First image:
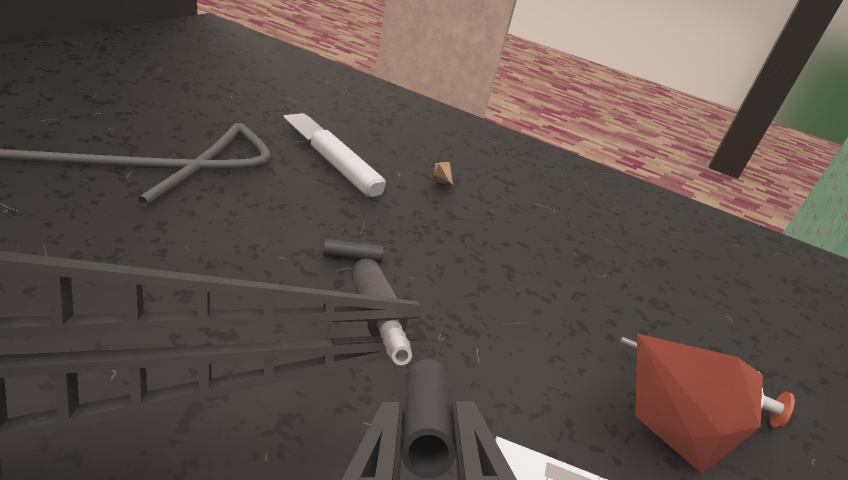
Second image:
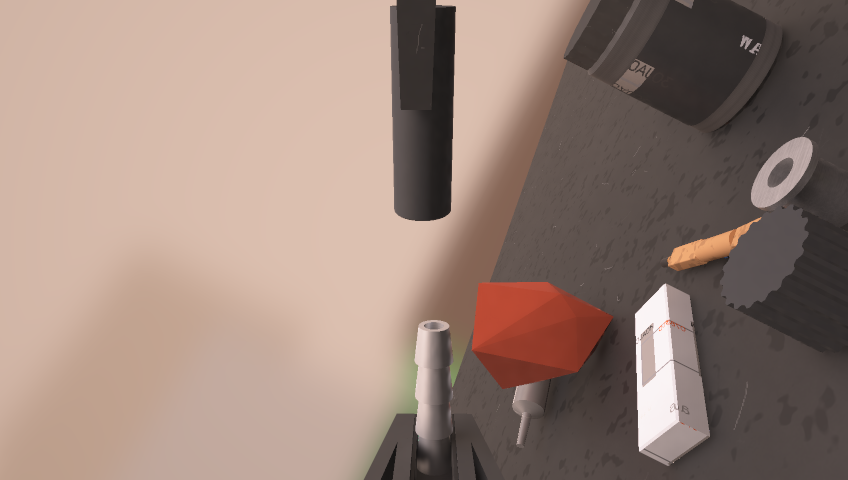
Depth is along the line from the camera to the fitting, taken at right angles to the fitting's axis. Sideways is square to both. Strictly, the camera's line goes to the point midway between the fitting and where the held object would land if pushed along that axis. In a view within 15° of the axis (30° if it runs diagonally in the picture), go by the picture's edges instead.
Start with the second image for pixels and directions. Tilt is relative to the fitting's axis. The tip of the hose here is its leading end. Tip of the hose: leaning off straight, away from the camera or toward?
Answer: Away
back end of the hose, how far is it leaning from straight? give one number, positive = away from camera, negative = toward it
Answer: -11°
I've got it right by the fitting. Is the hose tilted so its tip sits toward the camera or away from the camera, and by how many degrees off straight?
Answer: Tip away from the camera, 11°
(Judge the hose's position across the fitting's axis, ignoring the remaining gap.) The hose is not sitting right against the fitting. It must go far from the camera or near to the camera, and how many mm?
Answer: Near to the camera, by 3 mm.
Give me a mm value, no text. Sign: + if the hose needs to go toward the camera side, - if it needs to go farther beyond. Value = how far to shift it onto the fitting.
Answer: 3
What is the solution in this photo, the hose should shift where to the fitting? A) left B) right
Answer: B
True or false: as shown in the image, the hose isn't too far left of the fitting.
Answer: False
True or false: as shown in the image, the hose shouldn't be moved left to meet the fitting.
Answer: True
